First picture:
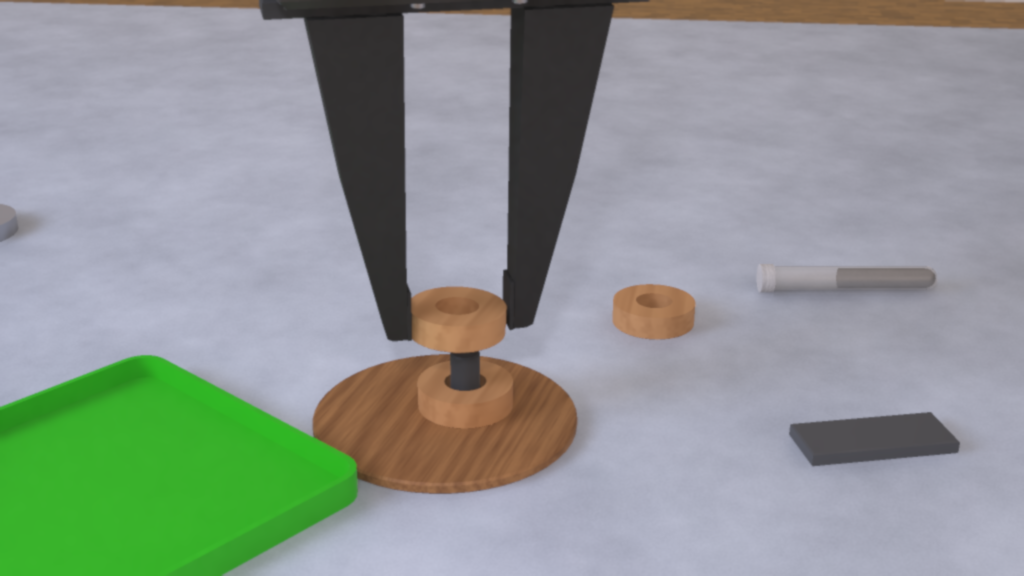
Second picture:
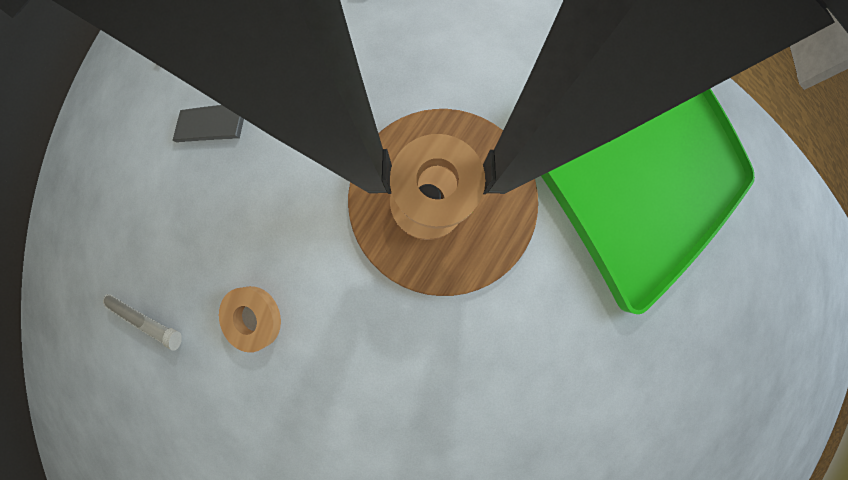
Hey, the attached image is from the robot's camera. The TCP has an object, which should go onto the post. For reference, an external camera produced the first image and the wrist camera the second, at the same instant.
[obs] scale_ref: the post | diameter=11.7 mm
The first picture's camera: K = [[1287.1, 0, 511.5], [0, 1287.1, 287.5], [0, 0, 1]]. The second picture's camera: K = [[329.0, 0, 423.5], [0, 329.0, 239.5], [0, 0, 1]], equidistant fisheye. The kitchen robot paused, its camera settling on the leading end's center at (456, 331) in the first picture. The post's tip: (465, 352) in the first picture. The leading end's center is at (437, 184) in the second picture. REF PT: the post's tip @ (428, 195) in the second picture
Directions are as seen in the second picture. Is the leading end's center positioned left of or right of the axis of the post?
right
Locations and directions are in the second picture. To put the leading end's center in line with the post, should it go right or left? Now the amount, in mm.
left, 3.9 mm
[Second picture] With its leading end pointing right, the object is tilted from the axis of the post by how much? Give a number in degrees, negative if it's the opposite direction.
2
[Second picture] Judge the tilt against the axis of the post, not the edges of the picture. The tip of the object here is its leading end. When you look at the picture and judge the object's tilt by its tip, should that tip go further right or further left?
The tip should go further left.
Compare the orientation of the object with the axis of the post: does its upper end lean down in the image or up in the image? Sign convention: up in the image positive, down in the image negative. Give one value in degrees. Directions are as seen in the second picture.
0
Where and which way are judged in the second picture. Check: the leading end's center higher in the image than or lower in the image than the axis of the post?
higher
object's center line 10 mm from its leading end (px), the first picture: (457, 307)
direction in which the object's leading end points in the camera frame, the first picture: [-0.04, 0.92, 0.39]
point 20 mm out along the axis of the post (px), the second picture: (428, 186)
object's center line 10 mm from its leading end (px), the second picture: (437, 179)
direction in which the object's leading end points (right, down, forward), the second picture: [0.04, 0.05, 1.00]
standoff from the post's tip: 10.6 mm
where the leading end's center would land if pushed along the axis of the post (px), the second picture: (436, 189)
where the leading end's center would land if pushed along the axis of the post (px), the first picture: (456, 356)
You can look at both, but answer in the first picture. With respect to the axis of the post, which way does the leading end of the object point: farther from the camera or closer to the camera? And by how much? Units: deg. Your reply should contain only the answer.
closer, 1°
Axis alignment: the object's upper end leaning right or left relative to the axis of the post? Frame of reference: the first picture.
right
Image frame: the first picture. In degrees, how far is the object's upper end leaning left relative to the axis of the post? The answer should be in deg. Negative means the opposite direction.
-2
